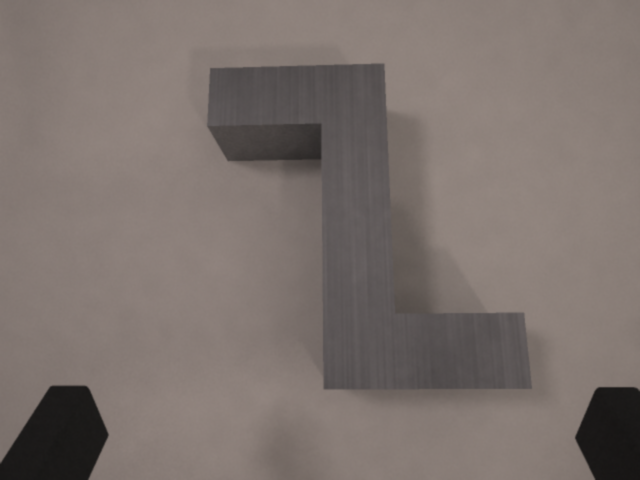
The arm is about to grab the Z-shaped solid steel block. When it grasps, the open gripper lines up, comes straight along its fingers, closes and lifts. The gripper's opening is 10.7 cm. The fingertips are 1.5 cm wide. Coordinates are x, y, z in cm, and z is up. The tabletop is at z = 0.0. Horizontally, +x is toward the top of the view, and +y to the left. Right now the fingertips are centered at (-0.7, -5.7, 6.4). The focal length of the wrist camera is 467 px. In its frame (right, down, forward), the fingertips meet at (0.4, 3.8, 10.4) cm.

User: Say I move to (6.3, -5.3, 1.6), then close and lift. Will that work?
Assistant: Yes

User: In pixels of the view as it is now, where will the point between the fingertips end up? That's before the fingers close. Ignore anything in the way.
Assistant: (325, 183)

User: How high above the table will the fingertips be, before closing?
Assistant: 1.6 cm

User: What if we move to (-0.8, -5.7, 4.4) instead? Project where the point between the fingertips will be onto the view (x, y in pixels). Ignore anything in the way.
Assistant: (337, 404)

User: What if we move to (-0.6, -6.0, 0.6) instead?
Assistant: (347, 385)

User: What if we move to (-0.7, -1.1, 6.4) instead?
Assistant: (135, 411)

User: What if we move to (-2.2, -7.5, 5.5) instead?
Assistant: (416, 475)

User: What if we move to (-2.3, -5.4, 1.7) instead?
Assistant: (330, 445)

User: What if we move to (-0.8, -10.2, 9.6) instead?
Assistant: (639, 452)
